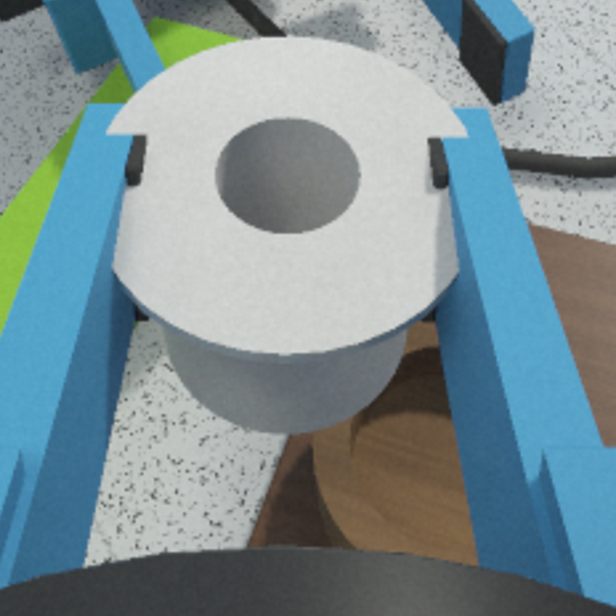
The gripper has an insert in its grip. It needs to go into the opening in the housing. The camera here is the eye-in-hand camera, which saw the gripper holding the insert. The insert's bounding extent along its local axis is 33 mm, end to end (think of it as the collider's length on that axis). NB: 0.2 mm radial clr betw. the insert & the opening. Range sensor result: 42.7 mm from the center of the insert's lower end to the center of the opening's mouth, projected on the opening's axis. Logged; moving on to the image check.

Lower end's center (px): (285, 314)
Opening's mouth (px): (453, 440)
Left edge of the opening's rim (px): (349, 441)
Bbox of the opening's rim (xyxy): [349, 345, 558, 551]
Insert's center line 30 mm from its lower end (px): (287, 189)
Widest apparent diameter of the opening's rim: 215 px
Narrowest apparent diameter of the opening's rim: 199 px
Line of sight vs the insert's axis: 30.1°
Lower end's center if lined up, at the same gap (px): (464, 310)
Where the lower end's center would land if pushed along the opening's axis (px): (304, 442)

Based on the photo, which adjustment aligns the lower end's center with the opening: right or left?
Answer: Right

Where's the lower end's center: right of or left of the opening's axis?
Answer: Left

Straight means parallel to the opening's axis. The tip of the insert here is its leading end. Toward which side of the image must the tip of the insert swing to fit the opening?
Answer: Right

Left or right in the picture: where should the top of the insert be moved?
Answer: Left
